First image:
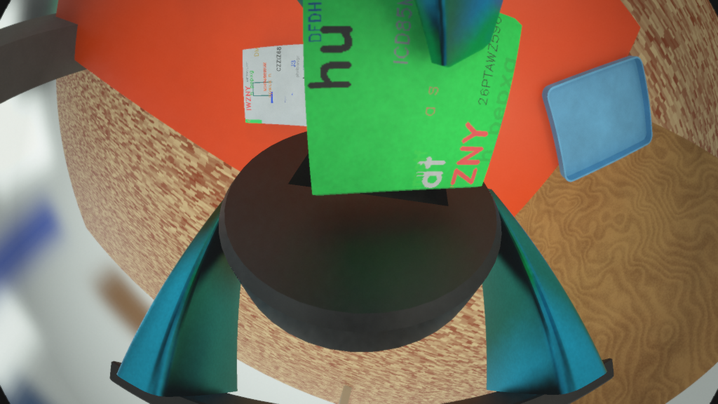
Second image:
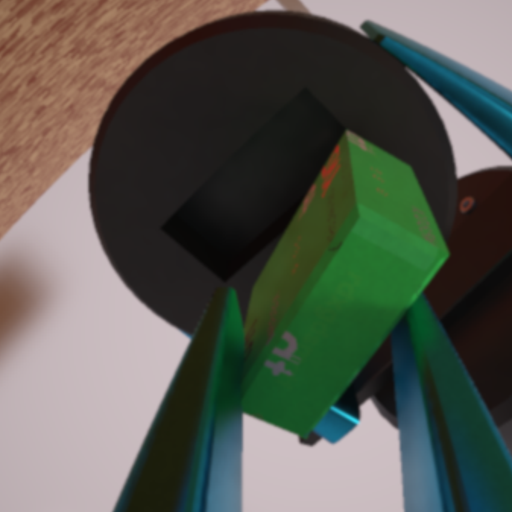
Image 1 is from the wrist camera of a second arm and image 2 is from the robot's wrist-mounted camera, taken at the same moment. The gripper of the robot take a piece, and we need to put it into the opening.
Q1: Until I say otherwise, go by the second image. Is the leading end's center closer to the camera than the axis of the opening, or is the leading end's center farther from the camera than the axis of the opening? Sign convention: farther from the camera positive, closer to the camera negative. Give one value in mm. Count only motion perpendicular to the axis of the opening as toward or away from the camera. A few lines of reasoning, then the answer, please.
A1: The second image: leading end at (327, 227), opening at (261, 192)
The first image: leading end at (396, 175), opening at (371, 173)
Let g be the gap along the axis, d the offset away from the second image's camera, and s the offset to the right in the second image
s ≈ 12.4 mm
In the second image it looks 4.0 mm out along the axis: 0.38 g + 0.91 d - 0.15 s = 4.0
In the first image it looks -0.1 mm out along the axis: 0.82 g - 0.35 d - 0.45 s = -0.1
Solving: g = 8.0 mm, d = 3.1 mm
=> 3.1
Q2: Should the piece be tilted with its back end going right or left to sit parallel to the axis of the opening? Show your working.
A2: Leading end at (327, 227)
30 mm back along its center line: (327, 321)
If it were straight, that would be at (336, 327)
The difference has a component of 9.1 px left
At about 7.64 px/mm, that's 9.1 / 7.64 = 1.2 mm
Its back end leans asin(1.2 / 30) = 2° that way, so its leading end points right
=> right
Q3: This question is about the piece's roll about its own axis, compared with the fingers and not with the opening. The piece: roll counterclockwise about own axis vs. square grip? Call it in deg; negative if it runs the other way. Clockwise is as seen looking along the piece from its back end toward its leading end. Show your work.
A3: Across its leading end, its midline runs from (301, 213) to (353, 240)
Square in the fingers, that would run from (298, 227) to (357, 226)
So it's rolled about 31° clockwise
=> -31
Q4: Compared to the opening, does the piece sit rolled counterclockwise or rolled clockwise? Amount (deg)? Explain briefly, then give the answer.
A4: Across its leading end, its midline runs from (301, 213) to (353, 240)
Matched to the opening, that would run from (307, 206) to (347, 246)
So it's rolled about 18° counterclockwise
=> 18° counterclockwise
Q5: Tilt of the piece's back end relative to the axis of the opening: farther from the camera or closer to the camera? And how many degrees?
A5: 2° closer
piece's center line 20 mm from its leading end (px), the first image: (408, 79)
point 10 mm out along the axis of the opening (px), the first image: (373, 139)
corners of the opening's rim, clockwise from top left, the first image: (310, 149), (442, 166), (448, 206), (287, 184)
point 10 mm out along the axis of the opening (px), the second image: (256, 213)
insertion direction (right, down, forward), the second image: [-0.02, -0.58, 0.82]
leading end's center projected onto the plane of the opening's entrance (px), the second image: (326, 209)
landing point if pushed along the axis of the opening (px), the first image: (392, 204)
